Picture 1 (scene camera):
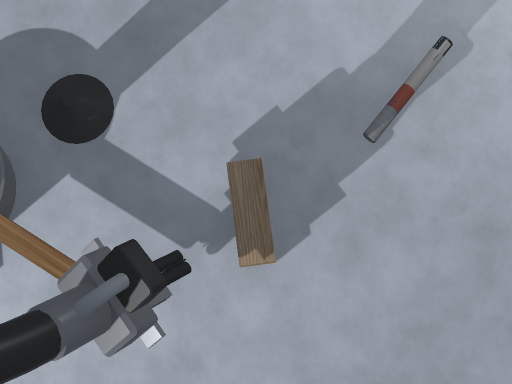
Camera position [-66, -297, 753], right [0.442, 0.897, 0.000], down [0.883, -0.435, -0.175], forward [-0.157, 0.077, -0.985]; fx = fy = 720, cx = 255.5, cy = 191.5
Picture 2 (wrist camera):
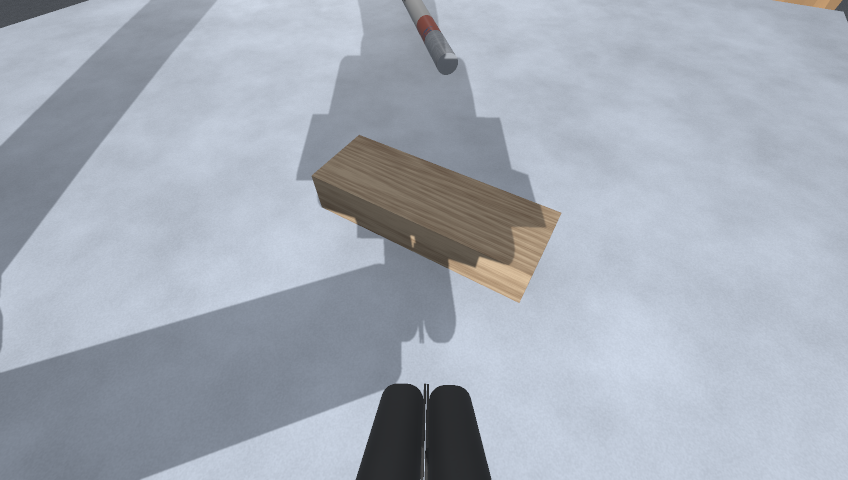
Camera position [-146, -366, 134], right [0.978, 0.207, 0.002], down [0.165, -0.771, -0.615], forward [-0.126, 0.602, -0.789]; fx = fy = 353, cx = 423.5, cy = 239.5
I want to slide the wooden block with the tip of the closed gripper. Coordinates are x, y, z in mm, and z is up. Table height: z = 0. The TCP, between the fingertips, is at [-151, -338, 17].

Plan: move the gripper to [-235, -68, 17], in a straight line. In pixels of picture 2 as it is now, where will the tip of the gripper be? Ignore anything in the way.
[391, 24]

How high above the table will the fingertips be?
17 mm

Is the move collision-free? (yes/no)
no
